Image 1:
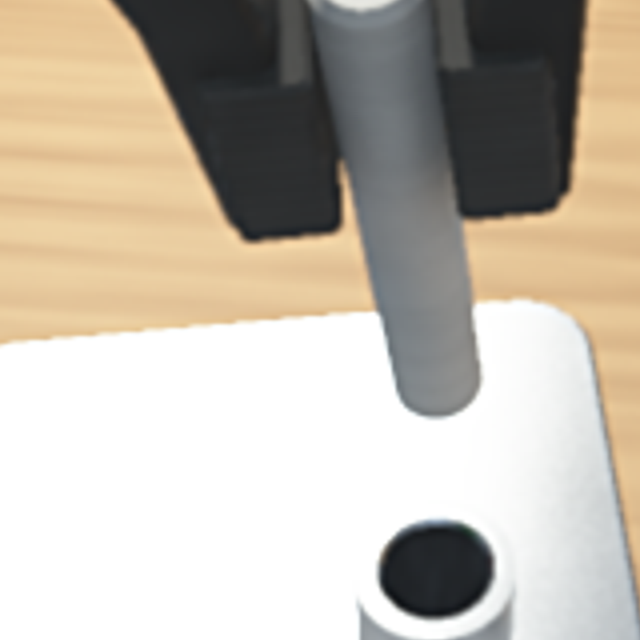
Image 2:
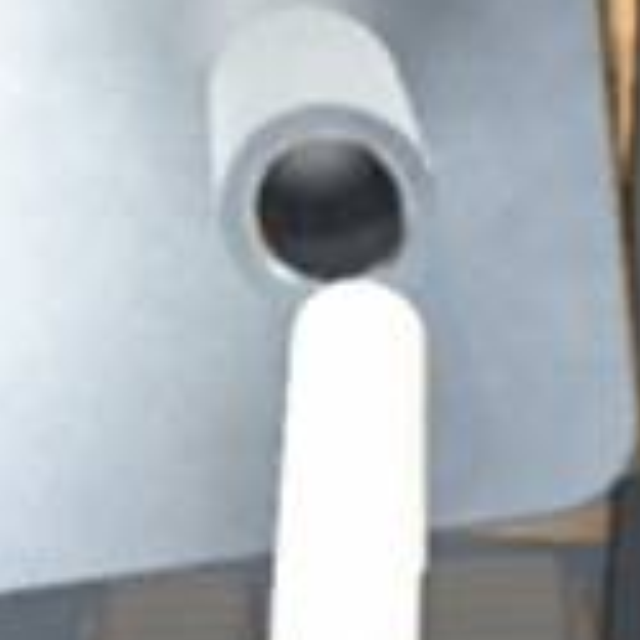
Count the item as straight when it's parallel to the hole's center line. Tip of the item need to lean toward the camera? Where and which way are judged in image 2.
No

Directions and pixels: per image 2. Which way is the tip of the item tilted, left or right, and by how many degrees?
Right, 6.6 degrees

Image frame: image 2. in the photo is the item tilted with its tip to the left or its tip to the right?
right

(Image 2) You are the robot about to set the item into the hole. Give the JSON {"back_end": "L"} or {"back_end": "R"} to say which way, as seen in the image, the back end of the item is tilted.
{"back_end": "L"}
